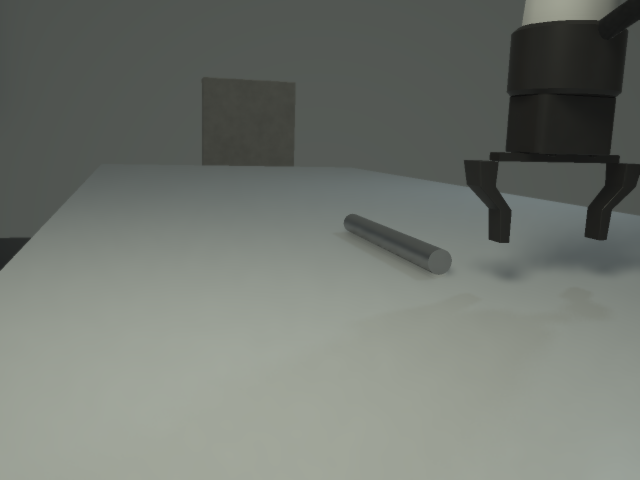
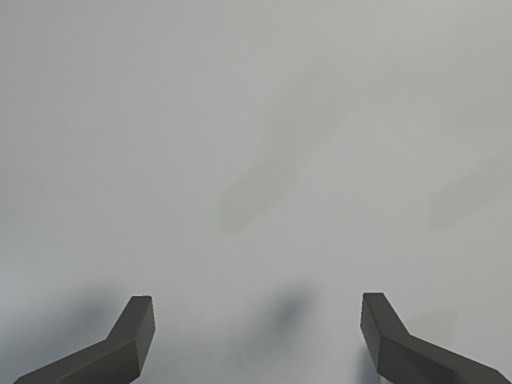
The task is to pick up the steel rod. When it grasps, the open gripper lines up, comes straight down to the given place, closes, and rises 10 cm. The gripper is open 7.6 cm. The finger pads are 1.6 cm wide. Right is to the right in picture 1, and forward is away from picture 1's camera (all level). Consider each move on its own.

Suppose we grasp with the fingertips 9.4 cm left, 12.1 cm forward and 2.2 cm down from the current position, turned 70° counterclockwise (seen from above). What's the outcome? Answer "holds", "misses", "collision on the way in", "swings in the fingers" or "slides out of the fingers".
collision on the way in

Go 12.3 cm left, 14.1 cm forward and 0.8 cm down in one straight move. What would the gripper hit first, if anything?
Nothing

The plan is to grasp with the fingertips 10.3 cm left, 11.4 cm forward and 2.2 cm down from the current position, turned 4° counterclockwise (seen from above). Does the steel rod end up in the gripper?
Yes.

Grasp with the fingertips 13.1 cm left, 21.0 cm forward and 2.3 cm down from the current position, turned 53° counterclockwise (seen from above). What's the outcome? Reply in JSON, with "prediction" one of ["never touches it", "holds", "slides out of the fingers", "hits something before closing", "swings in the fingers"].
{"prediction": "slides out of the fingers"}

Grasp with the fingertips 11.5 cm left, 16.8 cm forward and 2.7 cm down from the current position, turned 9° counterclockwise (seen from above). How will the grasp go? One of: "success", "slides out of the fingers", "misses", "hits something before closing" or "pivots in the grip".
pivots in the grip

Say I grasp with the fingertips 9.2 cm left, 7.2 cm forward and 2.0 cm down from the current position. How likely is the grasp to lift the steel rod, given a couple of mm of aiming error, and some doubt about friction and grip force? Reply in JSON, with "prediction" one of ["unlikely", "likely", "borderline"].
{"prediction": "borderline"}
